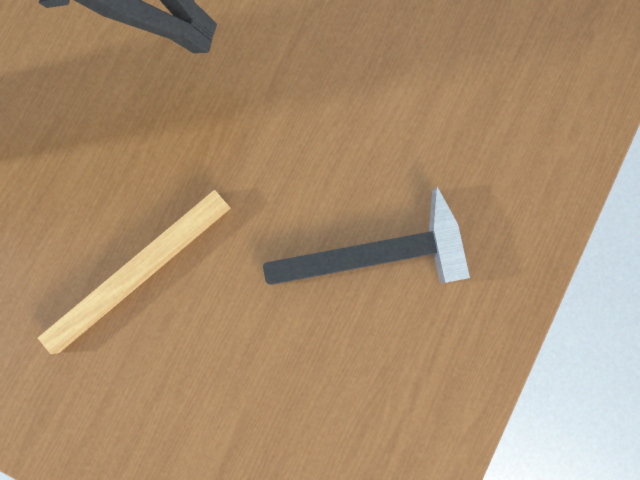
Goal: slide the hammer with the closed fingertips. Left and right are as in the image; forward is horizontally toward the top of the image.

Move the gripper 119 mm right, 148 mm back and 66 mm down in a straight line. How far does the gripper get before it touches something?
All the way
